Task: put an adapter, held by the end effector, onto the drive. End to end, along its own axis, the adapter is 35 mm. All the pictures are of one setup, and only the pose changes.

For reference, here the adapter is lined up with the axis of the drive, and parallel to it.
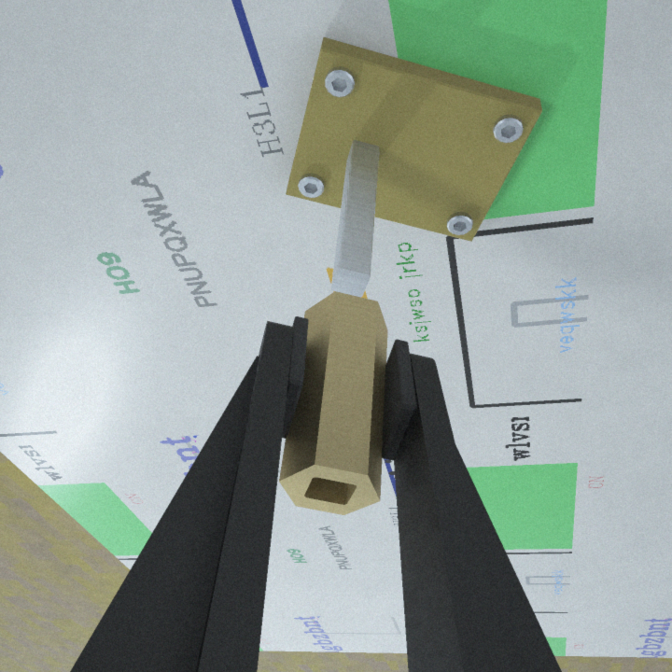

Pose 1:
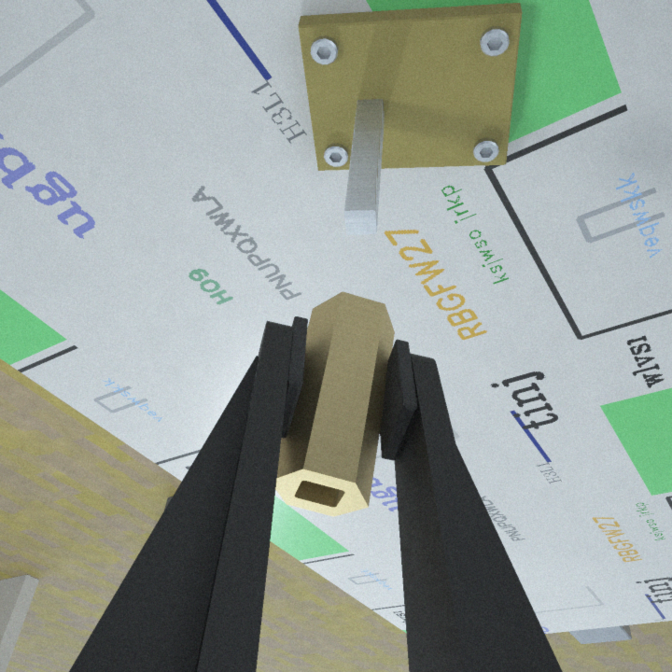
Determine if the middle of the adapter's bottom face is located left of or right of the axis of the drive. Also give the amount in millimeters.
Right, 0.4 mm
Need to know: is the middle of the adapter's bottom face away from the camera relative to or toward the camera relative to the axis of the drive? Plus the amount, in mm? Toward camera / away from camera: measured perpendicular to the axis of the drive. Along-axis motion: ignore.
Away, 1.3 mm
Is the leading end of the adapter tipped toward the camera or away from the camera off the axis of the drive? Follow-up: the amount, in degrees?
Toward, 3 deg
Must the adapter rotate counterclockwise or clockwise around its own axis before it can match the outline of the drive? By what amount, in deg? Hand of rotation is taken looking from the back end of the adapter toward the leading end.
Counterclockwise, 20 deg
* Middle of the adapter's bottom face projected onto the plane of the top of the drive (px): (362, 227)

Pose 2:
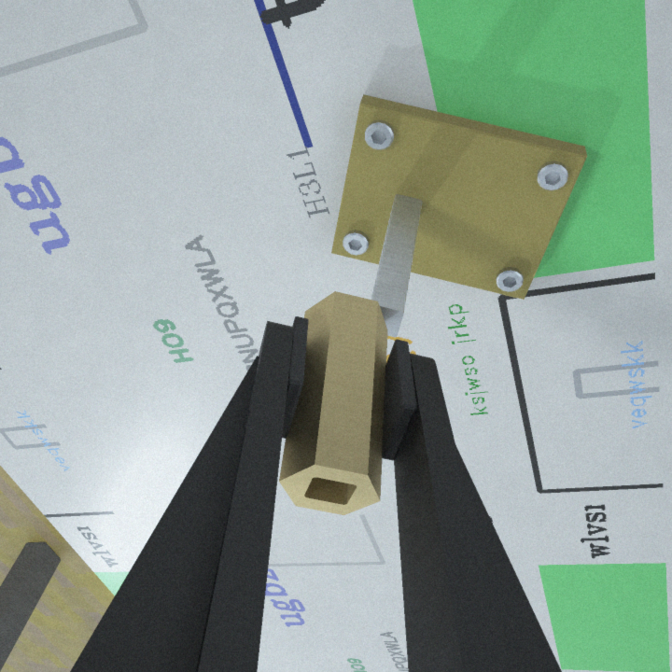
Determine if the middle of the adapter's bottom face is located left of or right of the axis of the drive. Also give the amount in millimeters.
Left, 6.6 mm
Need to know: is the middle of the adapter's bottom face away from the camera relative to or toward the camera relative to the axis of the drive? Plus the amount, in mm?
Toward, 0.2 mm
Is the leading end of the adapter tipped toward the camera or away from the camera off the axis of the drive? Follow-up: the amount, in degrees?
Toward, 8 deg
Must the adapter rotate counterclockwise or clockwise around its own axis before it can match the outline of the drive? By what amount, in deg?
Counterclockwise, 6 deg
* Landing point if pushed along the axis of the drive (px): (348, 311)

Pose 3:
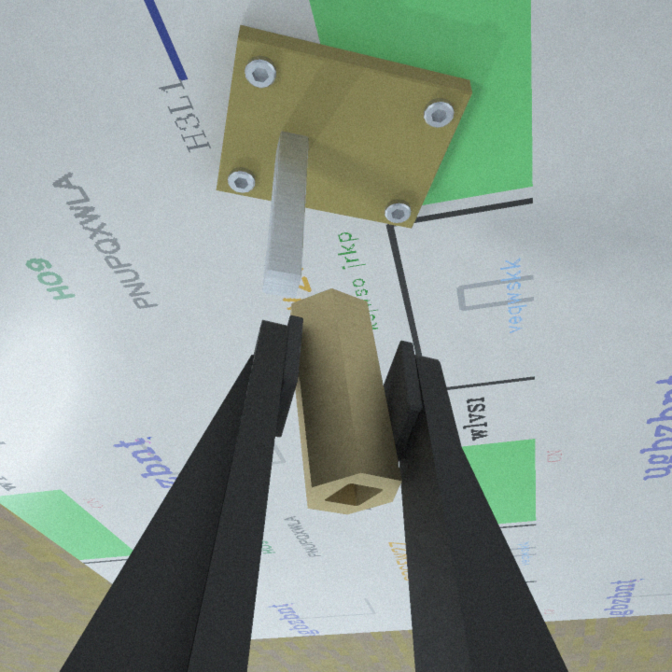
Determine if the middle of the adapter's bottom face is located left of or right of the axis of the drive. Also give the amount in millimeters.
Right, 8.6 mm
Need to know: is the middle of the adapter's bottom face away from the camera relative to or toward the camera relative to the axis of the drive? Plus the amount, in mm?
Away, 1.4 mm
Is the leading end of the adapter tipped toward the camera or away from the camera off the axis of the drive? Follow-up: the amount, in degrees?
Toward, 3 deg
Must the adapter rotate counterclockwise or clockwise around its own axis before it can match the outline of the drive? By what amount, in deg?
Counterclockwise, 22 deg
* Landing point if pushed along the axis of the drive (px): (327, 291)

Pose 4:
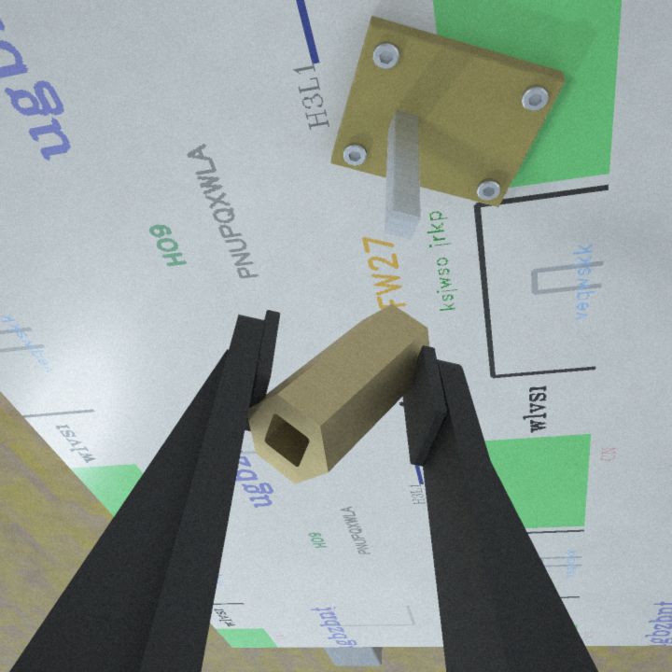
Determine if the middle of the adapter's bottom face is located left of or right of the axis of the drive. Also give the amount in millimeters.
Left, 0.7 mm
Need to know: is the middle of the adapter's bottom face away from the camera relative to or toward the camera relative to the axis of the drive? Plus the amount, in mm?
Away, 1.7 mm
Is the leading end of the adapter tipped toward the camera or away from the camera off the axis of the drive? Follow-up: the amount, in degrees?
Away, 19 deg
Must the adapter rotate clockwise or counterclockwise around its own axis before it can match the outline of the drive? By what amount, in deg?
0 deg
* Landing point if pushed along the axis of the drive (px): (398, 231)

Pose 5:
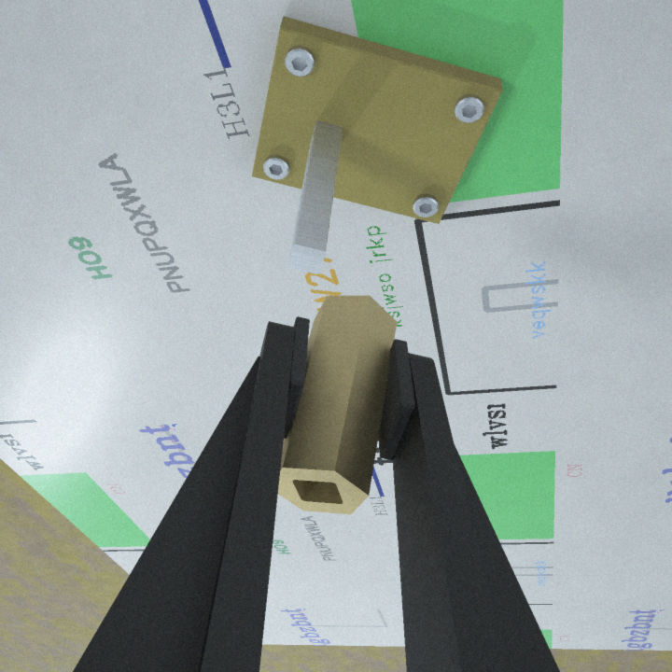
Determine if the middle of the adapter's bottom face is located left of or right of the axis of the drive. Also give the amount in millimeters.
Right, 10.4 mm
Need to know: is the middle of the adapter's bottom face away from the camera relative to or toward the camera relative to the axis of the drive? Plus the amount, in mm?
Away, 1.8 mm
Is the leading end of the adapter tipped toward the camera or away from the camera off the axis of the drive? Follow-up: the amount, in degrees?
Toward, 2 deg
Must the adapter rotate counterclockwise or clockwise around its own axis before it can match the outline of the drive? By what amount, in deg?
Clockwise, 25 deg
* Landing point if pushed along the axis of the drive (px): (359, 272)
